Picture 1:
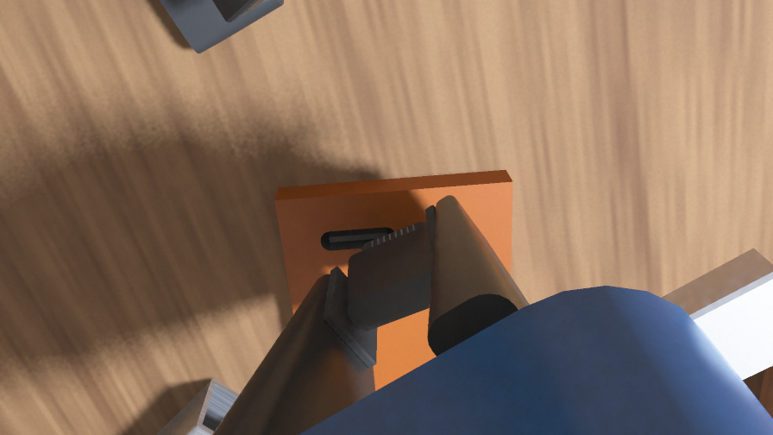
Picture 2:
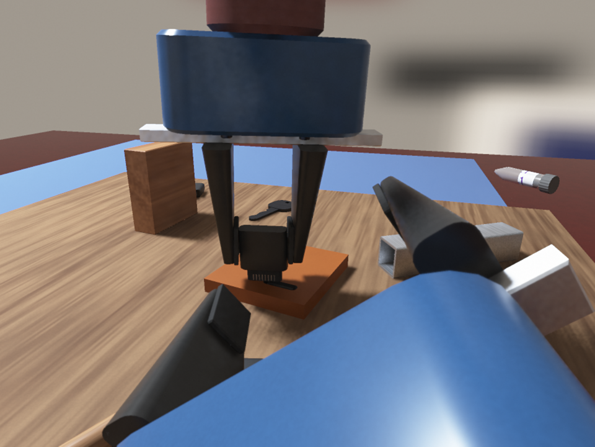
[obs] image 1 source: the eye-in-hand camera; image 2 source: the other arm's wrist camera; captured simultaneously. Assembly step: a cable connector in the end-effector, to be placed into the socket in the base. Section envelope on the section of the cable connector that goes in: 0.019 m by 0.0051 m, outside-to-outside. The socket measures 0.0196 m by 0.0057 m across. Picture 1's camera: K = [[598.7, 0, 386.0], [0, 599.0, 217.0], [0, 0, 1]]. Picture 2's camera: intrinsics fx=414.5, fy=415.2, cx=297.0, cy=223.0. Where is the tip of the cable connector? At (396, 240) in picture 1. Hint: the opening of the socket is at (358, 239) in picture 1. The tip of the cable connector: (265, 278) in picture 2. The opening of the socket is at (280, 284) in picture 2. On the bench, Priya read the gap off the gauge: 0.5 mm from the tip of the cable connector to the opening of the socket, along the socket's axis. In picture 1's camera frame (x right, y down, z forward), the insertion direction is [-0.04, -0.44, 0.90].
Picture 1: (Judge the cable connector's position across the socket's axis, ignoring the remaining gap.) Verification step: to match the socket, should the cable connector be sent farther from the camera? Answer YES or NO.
NO

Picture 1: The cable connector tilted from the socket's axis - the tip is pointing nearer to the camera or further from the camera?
Further

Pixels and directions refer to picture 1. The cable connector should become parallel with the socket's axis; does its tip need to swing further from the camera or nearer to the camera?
Nearer

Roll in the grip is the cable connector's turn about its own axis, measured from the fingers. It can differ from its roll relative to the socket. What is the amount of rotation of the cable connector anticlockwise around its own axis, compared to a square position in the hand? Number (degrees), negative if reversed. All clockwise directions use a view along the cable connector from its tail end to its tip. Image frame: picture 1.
-14

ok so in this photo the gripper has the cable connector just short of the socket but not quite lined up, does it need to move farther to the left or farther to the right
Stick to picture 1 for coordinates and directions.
farther to the left

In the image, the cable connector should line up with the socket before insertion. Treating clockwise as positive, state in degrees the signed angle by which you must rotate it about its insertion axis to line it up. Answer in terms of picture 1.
+18°

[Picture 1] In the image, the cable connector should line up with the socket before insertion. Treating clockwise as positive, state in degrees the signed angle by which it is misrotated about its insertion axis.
-18°
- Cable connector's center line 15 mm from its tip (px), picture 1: (399, 267)
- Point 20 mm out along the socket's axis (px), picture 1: (357, 279)
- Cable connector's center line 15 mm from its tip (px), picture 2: (263, 254)
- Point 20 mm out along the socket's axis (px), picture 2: (280, 250)
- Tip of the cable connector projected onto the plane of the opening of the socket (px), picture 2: (265, 279)
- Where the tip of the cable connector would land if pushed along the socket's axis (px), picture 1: (395, 239)
